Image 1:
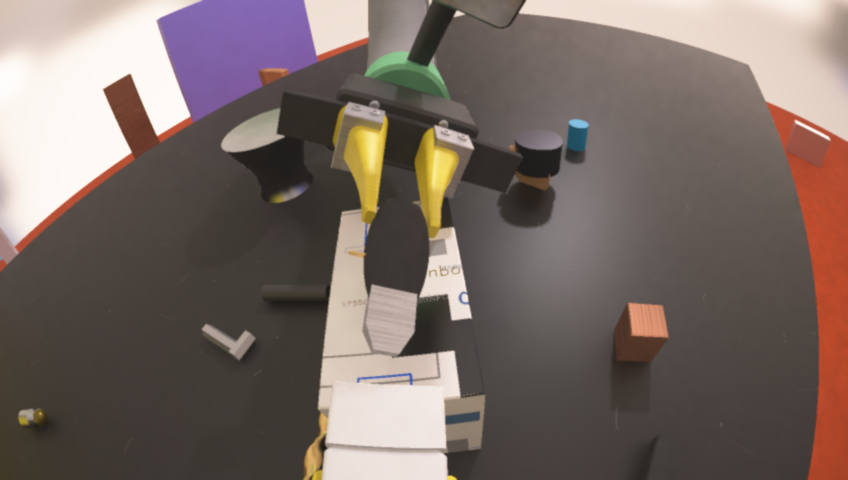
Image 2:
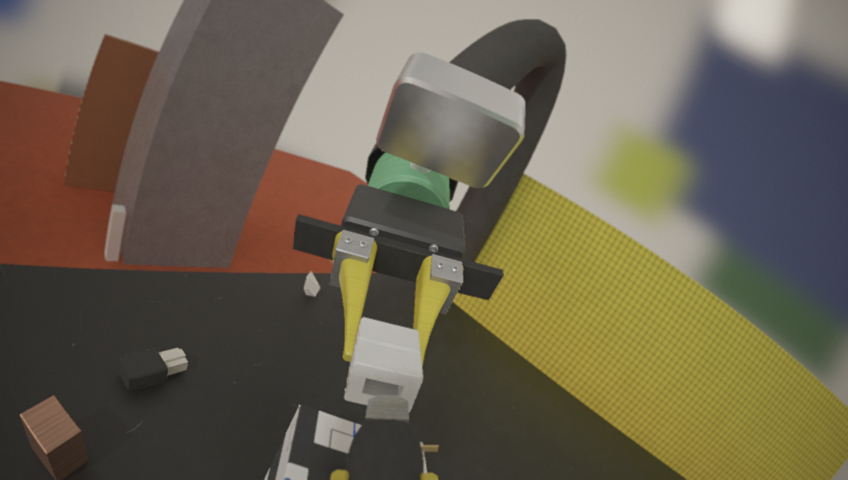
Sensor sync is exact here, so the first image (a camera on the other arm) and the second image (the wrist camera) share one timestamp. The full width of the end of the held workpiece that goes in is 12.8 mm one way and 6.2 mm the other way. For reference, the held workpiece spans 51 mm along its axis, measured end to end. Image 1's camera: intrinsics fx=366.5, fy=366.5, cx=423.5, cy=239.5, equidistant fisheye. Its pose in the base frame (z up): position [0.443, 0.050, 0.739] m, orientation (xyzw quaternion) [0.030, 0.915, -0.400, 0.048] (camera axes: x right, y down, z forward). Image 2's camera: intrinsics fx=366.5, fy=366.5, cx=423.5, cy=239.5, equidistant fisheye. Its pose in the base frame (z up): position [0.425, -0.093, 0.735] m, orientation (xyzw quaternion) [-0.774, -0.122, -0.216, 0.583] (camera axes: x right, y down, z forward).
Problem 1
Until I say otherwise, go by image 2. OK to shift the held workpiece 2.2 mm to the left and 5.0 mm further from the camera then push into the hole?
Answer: Not yet. Swing the held workpiece's rear end 12.1° further from the camera, pivoting on its tip. Twist it 13.2° clockwise, as seen from its rear end. Then make that move, and slide it straight in.

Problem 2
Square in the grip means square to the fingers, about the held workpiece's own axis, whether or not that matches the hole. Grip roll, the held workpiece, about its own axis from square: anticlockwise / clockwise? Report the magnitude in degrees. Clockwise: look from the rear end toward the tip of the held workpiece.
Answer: 0.2° clockwise
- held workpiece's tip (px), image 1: (385, 353)
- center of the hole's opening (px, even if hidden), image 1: (387, 399)
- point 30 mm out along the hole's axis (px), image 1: (391, 307)
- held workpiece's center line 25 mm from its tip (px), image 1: (395, 271)
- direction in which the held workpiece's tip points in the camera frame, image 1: [-0.06, 0.80, -0.59]
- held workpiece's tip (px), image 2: (388, 399)
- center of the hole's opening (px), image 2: (382, 389)
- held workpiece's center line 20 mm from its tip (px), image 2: (386, 432)
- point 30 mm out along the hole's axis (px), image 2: (379, 450)
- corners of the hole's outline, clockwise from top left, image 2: (365, 377), (404, 386), (398, 400), (361, 393)
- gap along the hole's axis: 10.8 mm
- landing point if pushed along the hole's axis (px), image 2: (389, 379)
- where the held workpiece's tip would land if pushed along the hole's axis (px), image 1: (383, 391)
